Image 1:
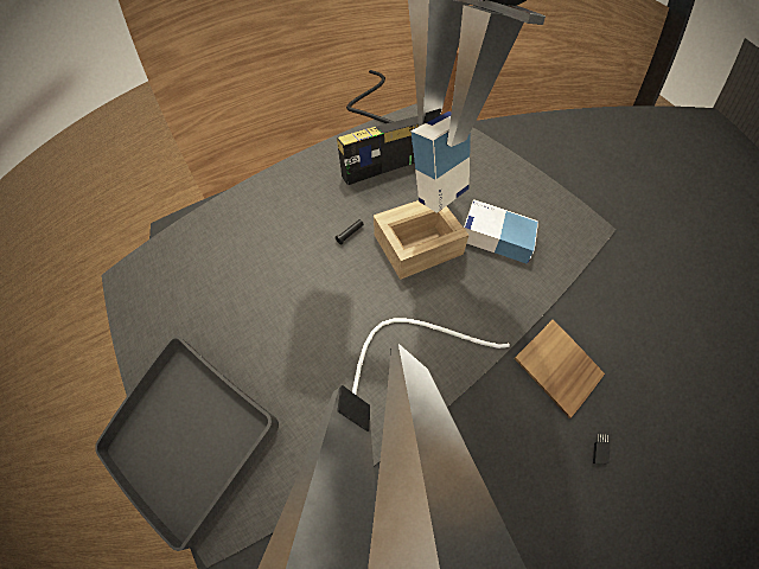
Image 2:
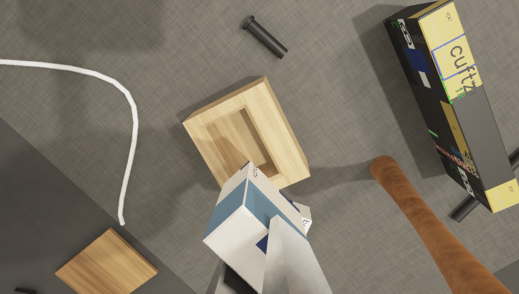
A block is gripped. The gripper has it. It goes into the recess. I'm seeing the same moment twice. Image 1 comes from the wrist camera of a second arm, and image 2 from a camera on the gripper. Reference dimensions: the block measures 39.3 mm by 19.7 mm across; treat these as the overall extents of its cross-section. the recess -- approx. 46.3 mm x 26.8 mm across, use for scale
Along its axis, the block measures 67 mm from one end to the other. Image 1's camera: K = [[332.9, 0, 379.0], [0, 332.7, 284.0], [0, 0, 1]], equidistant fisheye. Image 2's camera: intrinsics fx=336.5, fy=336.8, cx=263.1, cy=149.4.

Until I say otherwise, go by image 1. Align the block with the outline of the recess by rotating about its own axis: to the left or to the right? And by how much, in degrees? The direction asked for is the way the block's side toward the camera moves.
left, 17 degrees
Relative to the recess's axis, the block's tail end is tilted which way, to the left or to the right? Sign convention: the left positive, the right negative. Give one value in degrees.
8
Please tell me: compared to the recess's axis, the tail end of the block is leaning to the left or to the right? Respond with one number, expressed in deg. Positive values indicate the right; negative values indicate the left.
-8
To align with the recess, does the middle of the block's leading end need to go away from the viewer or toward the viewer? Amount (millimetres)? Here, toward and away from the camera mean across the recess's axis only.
toward, 15 mm
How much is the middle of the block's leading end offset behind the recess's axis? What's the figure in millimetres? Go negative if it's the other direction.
15
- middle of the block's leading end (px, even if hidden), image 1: (444, 195)
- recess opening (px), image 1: (422, 227)
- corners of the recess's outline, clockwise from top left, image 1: (390, 225), (437, 209), (453, 229), (404, 247)
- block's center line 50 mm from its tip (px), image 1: (442, 144)
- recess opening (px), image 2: (242, 151)
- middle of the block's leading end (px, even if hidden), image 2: (261, 196)
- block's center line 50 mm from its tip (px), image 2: (261, 239)
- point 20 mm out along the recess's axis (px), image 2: (239, 164)
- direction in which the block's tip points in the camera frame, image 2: [0.00, -0.21, 0.98]
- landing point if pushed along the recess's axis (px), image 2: (263, 177)
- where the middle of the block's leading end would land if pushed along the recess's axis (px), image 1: (440, 217)
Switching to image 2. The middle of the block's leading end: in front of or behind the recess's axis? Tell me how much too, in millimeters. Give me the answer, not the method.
behind, 14 mm
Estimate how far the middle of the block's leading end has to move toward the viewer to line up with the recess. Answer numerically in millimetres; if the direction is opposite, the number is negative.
14
